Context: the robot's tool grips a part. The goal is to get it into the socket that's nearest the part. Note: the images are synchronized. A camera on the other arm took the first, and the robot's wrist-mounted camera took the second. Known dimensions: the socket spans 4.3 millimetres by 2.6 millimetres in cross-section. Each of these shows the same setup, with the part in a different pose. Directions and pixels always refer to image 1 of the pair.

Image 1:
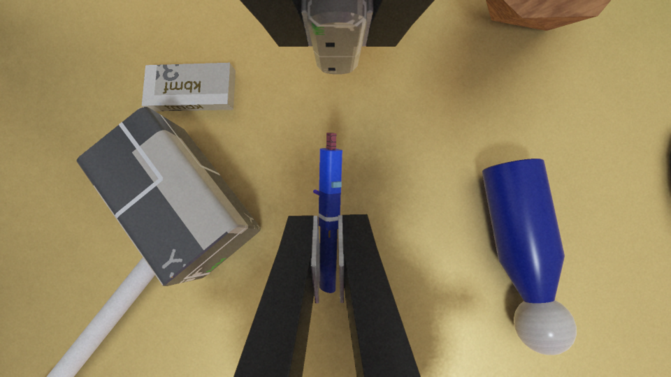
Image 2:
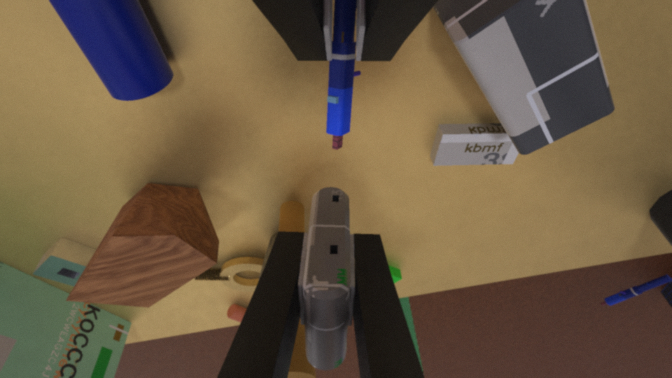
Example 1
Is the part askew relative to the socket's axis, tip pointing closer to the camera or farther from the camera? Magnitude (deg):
closer, 9 degrees
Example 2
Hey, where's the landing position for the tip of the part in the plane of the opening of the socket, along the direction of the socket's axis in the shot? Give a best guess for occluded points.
[331, 69]

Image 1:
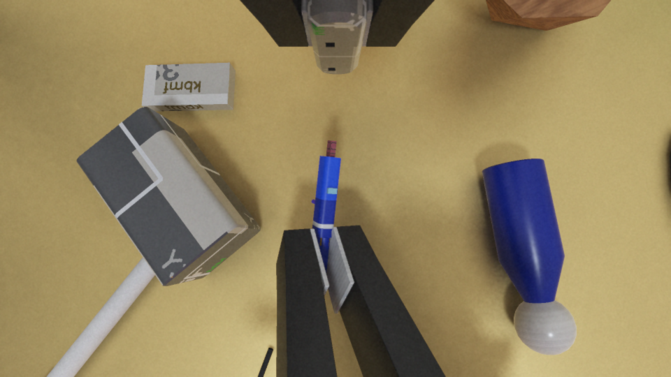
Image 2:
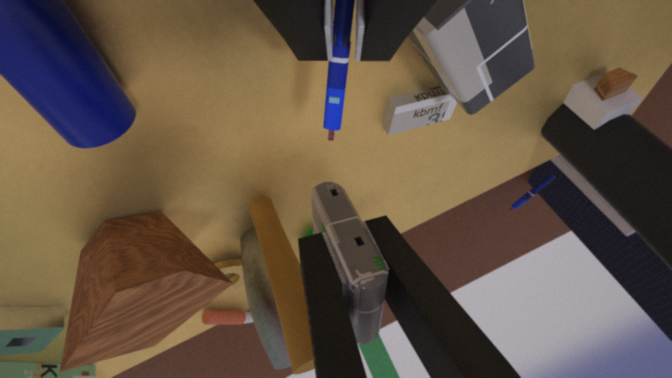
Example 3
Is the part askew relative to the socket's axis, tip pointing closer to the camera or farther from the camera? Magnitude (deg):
closer, 1 degree
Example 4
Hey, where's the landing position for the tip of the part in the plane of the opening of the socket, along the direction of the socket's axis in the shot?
[332, 71]
